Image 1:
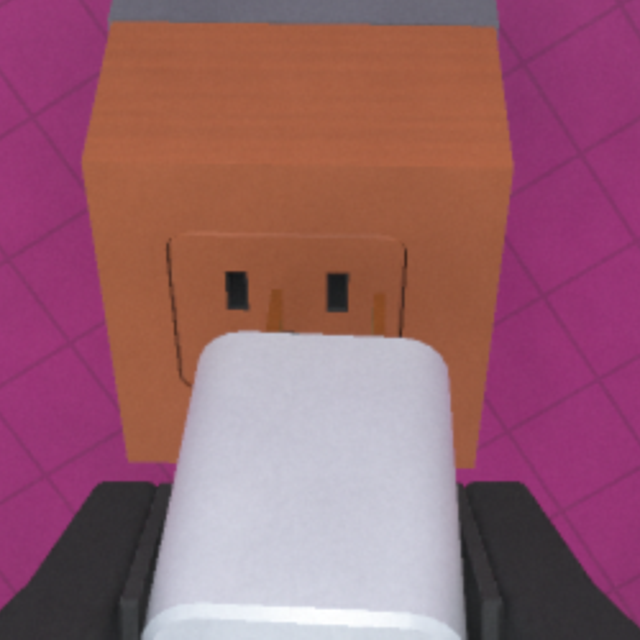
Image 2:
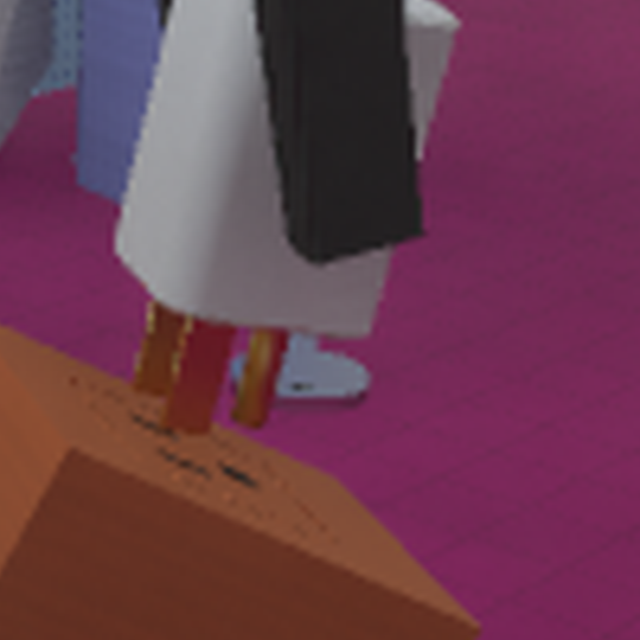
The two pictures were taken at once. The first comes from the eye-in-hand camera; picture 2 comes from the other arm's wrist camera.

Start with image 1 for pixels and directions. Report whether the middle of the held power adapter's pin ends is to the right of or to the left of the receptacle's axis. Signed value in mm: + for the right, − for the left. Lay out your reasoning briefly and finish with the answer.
Tip at (327, 345), receptacle at (287, 317)
Gap along the axis ≈ 4.1 mm
Pushed straight in, it lands at (327, 318)
Its miss has a component of 40.1 px to the right
Scale that way ≈ 7.75 px/mm
Offset = 40.1 / 7.75 = 5.2 mm
Answer: +5.2
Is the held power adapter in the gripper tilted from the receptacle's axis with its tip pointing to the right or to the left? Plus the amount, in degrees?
right, 2°
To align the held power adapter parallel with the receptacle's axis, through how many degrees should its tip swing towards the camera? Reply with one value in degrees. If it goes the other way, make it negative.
+17
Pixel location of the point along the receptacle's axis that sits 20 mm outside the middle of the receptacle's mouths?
(281, 453)
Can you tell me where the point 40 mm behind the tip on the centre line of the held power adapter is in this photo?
(311, 586)
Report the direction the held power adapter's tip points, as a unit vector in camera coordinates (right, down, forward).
[0.05, -0.39, 0.92]
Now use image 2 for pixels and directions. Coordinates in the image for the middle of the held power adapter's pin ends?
(205, 417)
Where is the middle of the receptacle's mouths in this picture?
(201, 459)
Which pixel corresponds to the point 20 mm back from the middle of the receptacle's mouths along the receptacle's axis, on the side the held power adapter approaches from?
(280, 323)
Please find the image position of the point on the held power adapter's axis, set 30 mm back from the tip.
(264, 194)
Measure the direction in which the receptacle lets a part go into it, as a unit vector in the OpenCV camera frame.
[-0.47, 0.84, 0.26]
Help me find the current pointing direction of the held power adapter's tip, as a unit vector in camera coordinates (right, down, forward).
[-0.22, 0.90, 0.38]
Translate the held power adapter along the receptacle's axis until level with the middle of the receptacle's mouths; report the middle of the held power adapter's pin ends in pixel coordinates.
(189, 445)
